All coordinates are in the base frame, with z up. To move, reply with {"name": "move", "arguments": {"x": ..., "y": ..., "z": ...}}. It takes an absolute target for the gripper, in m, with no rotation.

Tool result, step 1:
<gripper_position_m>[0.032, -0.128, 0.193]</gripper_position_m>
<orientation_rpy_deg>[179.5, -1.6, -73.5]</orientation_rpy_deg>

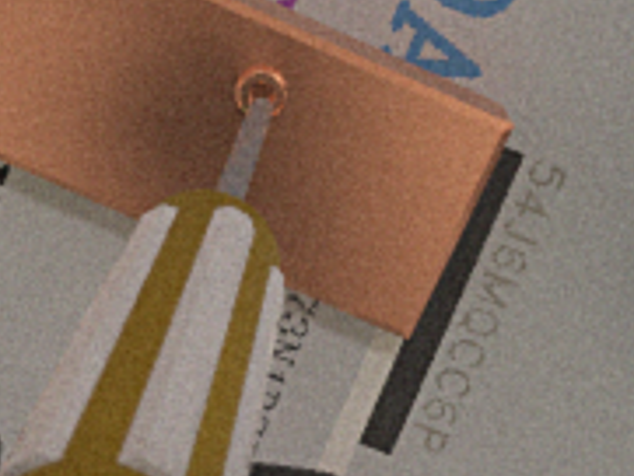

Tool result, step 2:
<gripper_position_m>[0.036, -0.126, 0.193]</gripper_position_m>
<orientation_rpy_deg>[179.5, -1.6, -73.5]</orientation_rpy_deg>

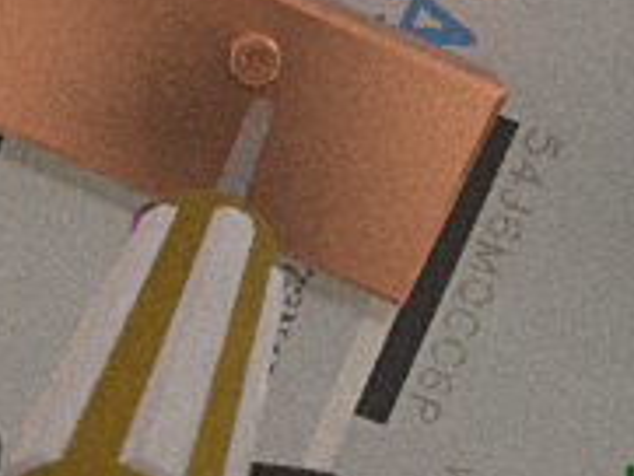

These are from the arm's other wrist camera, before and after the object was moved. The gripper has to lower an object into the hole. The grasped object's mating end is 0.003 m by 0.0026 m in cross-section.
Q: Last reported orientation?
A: [179.5, -1.6, -73.5]

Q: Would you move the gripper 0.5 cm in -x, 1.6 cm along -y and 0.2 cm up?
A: {"name": "move", "arguments": {"x": 0.031, "y": -0.142, "z": 0.195}}
